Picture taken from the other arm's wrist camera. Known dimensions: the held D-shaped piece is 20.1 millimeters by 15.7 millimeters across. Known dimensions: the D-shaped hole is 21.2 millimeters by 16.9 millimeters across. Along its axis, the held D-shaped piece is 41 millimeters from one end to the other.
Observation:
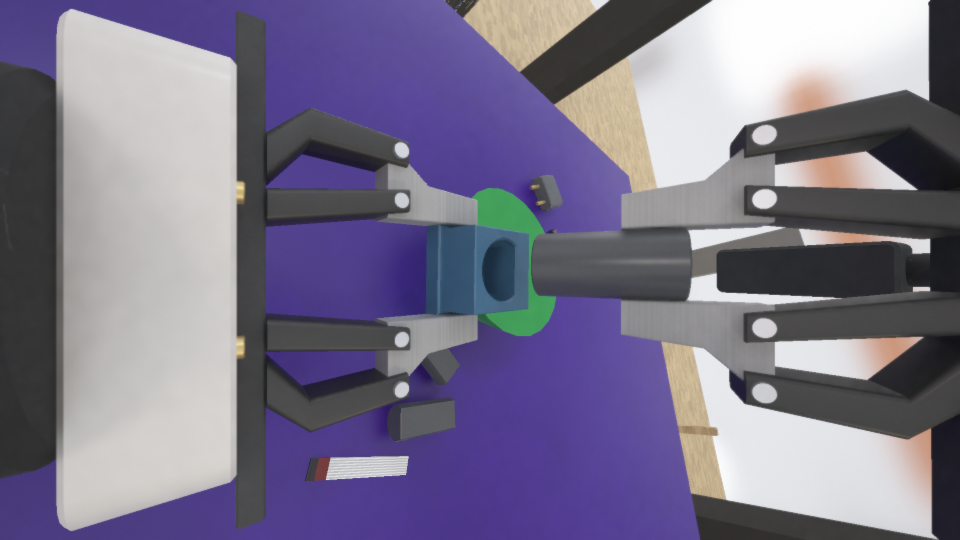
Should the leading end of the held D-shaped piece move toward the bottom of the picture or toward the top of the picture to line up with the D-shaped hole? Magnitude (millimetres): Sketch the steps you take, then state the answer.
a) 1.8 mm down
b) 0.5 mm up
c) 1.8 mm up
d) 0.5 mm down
Leading end at (538, 264), D-shaped hole at (504, 270)
Gap along the axis ≈ 11.8 mm
Pushed straight in, it lands at (510, 265)
Its miss has a component of 5.3 px toward the top of the picture
Scale that way ≈ 2.89 px/mm
Offset = 5.3 / 2.89 = 1.8 mm
Answer: a
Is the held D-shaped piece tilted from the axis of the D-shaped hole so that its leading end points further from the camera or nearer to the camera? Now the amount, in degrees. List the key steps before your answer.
If it were straight, the held D-shaped piece would be seen about 56° from end-on
It's seen about 76° from end-on
Its back end leans 76 - 56 = 20° further from the camera, so its leading end points nearer to the camera
Answer: Nearer, 20°
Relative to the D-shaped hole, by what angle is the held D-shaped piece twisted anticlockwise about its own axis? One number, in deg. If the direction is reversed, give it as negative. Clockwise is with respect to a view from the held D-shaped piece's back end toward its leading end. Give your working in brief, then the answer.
Across its leading end, its midline runs from (536, 293) to (540, 237)
Matched to the D-shaped hole, that would run from (538, 294) to (539, 235)
So it's rolled about 13° clockwise
Answer: -13
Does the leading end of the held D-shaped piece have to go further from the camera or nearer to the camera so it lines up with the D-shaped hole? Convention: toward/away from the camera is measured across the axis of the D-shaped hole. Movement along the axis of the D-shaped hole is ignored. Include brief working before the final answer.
Leading end at (538, 264), D-shaped hole at (504, 270)
Gap along the axis ≈ 11.8 mm
Pushed straight in, it lands at (510, 265)
Its miss has a component of 5.8 px further from the camera
Scale that way ≈ 1.85 px/mm
Offset = 5.8 / 1.85 = 3.1 mm
Answer: Nearer
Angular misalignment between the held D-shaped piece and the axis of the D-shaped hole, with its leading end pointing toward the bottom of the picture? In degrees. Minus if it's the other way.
0
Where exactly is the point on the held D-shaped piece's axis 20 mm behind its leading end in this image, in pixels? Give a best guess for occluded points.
(604, 264)
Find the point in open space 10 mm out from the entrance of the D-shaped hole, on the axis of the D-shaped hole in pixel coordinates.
(528, 270)
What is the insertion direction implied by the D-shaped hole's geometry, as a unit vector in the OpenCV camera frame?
[-0.71, 0.00, 0.70]
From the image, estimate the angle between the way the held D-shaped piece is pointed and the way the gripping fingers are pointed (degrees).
0°
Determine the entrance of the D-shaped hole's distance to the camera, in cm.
11.4 cm
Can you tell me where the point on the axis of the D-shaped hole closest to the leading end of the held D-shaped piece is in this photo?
(533, 270)
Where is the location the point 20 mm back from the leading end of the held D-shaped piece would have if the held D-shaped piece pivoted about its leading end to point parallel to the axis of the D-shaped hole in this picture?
(598, 264)
